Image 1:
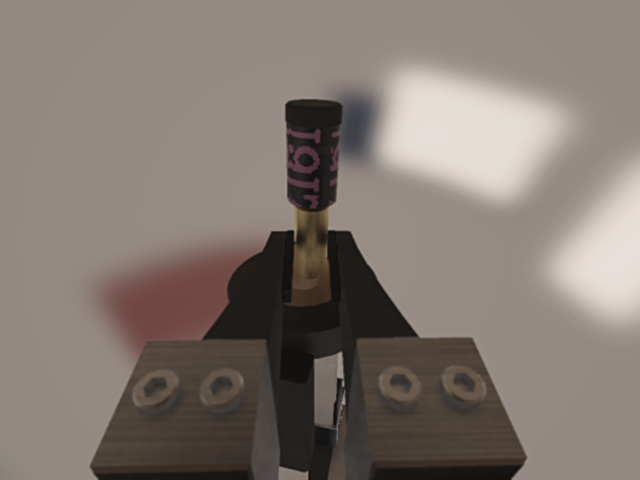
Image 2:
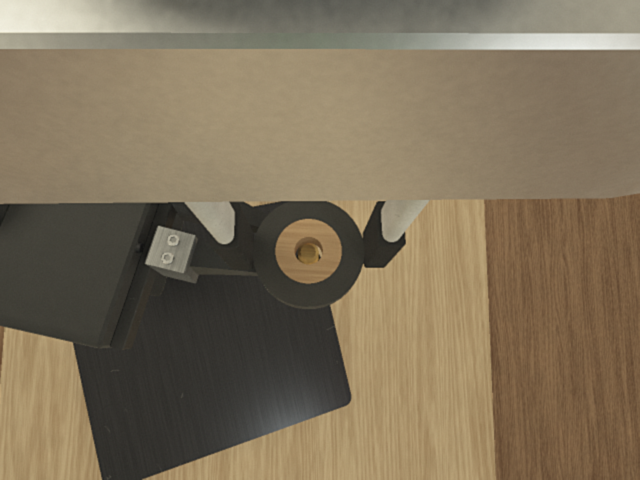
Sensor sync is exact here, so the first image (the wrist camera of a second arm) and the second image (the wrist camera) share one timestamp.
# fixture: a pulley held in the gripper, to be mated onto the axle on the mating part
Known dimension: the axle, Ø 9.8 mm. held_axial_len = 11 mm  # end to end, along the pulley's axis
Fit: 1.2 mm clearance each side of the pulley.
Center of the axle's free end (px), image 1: [310, 274]
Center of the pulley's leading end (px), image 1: [303, 278]
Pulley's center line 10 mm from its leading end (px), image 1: [304, 302]
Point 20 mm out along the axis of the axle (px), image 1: [309, 322]
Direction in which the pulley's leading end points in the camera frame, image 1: [0.00, -0.88, -0.48]
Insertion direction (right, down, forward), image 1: [0.03, -0.87, -0.49]
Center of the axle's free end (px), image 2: [308, 251]
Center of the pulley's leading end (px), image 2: [308, 256]
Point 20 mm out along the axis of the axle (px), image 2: [307, 242]
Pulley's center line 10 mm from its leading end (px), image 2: [308, 250]
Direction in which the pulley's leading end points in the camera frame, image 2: [-0.02, 0.26, 0.97]
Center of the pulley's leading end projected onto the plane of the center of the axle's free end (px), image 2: [308, 257]
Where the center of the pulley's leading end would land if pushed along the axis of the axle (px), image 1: [303, 272]

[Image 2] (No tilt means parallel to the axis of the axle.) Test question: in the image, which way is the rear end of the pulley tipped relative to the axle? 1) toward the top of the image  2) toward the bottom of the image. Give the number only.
1

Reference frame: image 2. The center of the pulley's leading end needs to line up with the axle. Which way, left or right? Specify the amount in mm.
0.3 mm left

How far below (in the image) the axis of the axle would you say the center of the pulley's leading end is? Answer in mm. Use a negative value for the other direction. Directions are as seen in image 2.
2.4

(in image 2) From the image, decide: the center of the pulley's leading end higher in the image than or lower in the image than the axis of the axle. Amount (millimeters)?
2.4 mm lower
